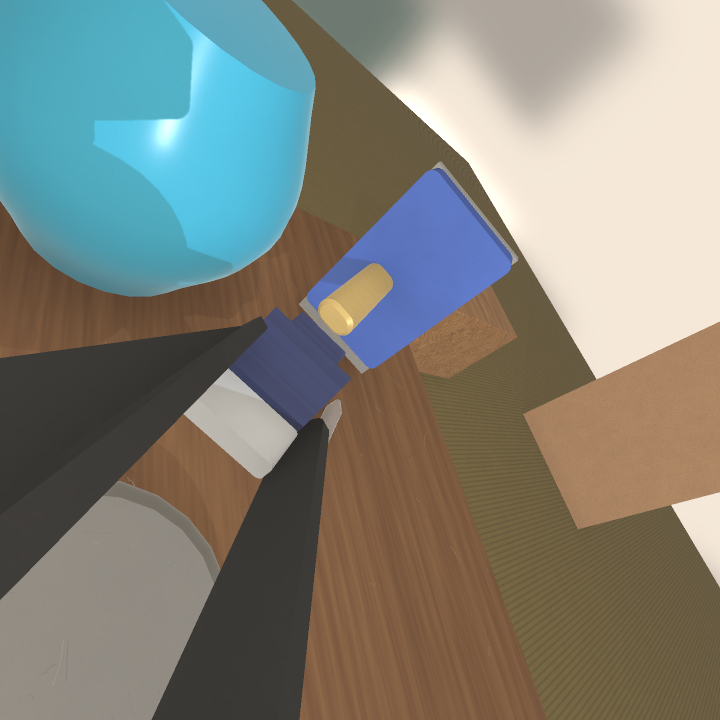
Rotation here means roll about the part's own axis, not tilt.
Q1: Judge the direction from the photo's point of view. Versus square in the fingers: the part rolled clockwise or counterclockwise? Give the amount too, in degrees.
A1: counterclockwise, 19°

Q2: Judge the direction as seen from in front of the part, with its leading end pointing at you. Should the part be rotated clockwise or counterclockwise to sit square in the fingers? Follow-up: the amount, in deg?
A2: counterclockwise, 19°

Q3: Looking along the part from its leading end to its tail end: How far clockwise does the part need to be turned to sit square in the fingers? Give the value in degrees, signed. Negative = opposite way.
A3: -19
